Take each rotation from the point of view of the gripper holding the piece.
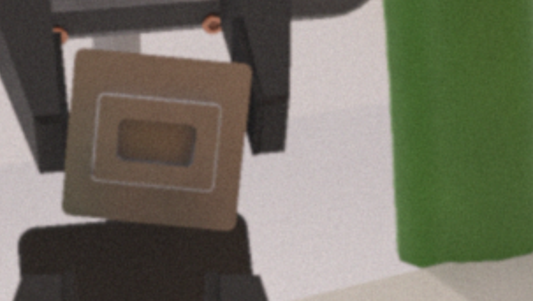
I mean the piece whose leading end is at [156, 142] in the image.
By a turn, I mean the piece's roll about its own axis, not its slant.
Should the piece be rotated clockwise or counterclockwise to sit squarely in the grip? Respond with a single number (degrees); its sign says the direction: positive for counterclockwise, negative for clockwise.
-10

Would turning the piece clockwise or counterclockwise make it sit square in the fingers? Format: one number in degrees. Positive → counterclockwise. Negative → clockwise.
-10
